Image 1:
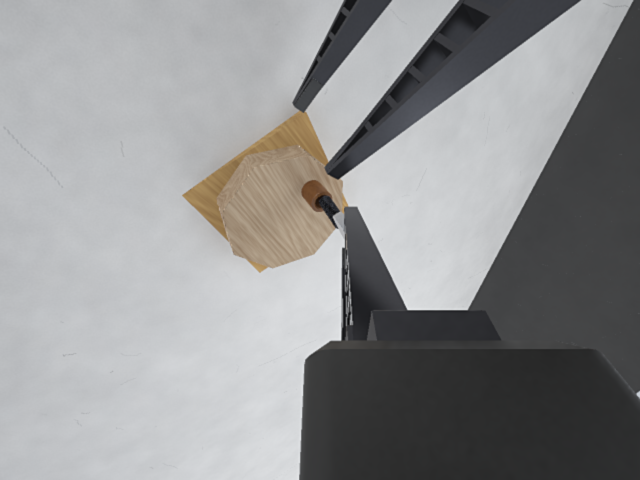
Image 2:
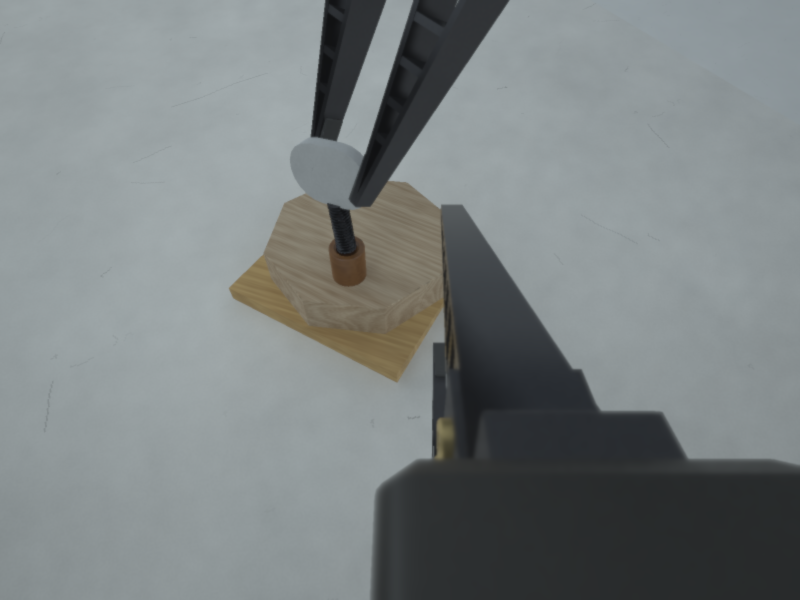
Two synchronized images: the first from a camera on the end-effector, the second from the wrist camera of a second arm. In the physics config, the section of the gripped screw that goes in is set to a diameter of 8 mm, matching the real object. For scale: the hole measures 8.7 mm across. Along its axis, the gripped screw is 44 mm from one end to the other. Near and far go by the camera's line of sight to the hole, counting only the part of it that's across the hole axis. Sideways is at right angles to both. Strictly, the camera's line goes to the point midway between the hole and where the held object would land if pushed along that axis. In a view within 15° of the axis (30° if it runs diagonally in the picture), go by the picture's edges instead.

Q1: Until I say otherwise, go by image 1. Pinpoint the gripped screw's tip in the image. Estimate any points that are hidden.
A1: [324, 200]
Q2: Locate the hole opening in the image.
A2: [322, 202]
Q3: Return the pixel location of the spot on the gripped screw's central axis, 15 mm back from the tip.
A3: [335, 216]
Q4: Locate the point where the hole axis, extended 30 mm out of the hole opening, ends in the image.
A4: [346, 229]
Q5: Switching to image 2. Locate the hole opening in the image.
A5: [346, 247]
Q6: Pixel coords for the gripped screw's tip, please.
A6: [346, 247]
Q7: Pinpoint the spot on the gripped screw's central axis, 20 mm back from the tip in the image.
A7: [338, 204]
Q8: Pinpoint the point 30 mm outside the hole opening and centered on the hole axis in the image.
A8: [339, 186]
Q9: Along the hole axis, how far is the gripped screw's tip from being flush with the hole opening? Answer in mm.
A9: 1.6 mm
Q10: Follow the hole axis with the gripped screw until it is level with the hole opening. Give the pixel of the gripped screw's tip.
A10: [347, 250]
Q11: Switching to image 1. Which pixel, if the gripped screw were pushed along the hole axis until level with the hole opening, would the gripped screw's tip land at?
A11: [323, 199]
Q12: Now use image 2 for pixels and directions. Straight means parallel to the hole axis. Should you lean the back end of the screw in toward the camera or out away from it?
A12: toward
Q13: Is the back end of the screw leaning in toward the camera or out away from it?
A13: away
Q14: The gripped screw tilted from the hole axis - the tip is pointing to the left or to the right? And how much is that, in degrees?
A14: 4.0° right
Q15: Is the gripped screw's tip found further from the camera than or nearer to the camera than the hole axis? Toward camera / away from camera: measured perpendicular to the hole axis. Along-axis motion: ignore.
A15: Nearer
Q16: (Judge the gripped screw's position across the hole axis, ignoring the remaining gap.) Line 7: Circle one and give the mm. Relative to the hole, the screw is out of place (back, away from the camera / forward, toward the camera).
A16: Forward, toward the camera, 2.1 mm
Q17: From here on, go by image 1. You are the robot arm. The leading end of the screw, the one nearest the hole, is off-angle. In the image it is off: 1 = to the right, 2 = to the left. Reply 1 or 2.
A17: 1
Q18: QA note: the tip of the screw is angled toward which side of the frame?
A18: Right
